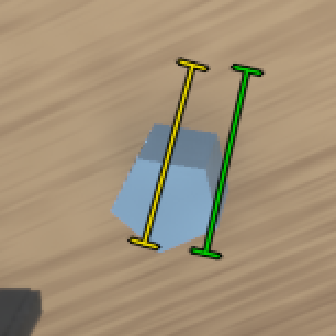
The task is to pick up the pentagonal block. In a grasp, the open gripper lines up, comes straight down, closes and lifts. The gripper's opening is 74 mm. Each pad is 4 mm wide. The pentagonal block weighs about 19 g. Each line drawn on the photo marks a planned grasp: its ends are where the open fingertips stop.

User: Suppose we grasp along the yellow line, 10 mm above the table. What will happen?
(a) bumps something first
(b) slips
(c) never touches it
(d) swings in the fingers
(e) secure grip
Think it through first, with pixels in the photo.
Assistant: Open fingertips: [144, 243] and [192, 65]
Way in: clear.
The fingers overlap it by 13 mm from their tips.
Width at the pads: 30 mm
Once gripped, the pads press on it about 20° from head-on.
Weight: about 19 g
Center of mass: [173, 184], 5 mm horizontally from the middle of where it's gripped
The pads can hold that.
Answer: e
